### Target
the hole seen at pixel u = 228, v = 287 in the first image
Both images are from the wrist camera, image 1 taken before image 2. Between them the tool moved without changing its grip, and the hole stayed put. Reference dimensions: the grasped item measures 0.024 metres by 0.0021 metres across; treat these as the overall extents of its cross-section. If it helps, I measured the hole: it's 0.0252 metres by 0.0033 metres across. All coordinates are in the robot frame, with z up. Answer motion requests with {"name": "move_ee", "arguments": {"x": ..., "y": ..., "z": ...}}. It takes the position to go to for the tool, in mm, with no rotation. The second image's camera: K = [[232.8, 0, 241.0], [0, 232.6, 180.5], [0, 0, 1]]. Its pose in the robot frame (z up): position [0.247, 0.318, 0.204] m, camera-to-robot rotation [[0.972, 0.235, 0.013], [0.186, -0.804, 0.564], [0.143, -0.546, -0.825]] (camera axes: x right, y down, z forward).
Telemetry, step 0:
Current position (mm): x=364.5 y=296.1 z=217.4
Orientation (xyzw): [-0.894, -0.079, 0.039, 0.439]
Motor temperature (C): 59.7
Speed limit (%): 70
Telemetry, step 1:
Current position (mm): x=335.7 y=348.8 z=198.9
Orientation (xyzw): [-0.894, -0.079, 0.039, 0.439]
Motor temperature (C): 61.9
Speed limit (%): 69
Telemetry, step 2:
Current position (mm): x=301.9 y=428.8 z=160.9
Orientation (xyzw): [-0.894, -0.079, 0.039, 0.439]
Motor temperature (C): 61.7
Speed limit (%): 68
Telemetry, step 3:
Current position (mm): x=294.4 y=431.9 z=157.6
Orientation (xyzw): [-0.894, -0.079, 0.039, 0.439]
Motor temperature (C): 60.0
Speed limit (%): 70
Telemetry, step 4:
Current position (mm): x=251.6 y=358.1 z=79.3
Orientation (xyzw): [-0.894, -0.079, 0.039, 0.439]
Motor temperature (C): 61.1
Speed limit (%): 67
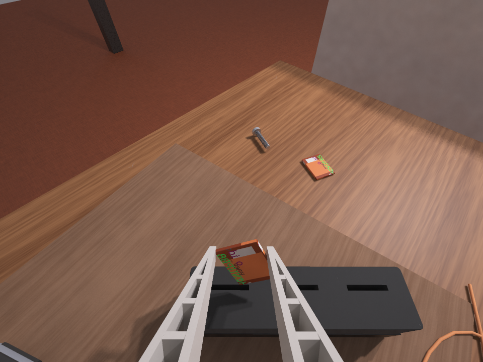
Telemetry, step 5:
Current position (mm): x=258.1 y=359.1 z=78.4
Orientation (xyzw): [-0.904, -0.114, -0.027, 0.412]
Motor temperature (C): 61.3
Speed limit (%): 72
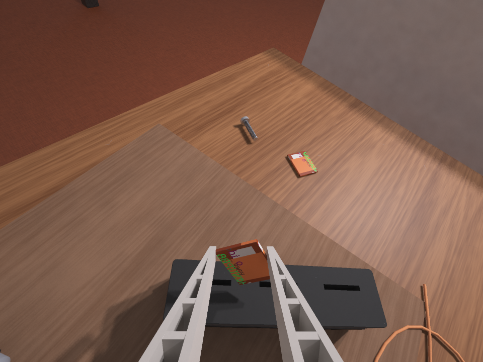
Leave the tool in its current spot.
{"name": "move_ee", "arguments": {"x": 258.1, "y": 359.1, "z": 78.4}}

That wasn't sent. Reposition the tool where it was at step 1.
{"name": "move_ee", "arguments": {"x": 335.7, "y": 348.8, "z": 198.9}}
